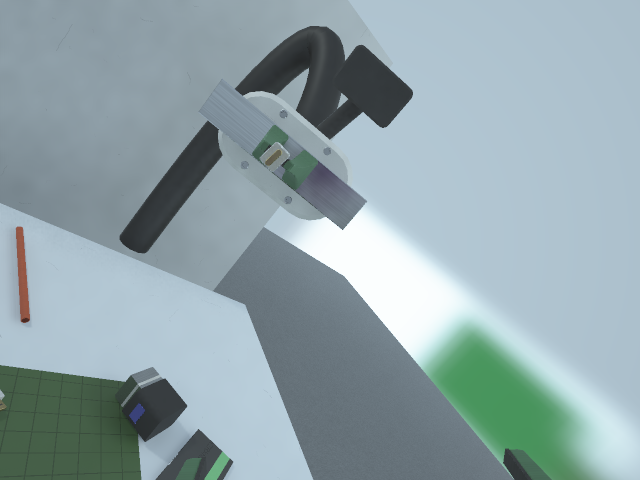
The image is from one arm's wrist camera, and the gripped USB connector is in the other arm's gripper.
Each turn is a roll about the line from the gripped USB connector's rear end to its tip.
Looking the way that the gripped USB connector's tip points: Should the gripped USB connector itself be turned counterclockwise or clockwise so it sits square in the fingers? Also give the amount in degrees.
Clockwise, 8.5°
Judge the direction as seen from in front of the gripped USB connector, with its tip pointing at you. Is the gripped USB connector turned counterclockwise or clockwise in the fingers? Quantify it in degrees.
Clockwise, 8.5°
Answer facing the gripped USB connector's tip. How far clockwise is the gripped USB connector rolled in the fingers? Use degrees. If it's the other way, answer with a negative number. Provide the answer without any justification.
8.5
